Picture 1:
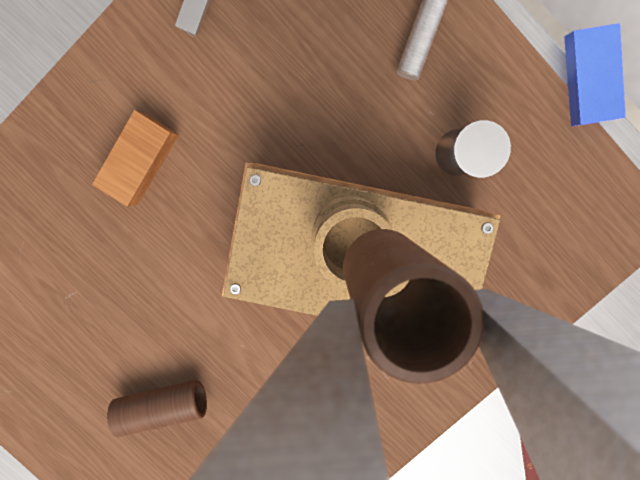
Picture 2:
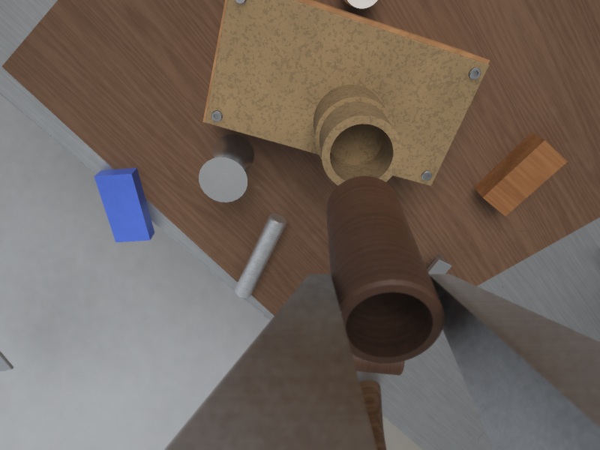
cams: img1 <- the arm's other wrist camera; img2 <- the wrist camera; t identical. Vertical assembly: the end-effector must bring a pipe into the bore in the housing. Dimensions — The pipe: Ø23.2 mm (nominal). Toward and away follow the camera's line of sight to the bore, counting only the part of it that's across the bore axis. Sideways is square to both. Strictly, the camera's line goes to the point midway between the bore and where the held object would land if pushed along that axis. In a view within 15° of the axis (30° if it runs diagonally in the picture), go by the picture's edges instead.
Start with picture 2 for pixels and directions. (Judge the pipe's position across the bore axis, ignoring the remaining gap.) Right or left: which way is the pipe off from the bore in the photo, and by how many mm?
Left, 5.6 mm
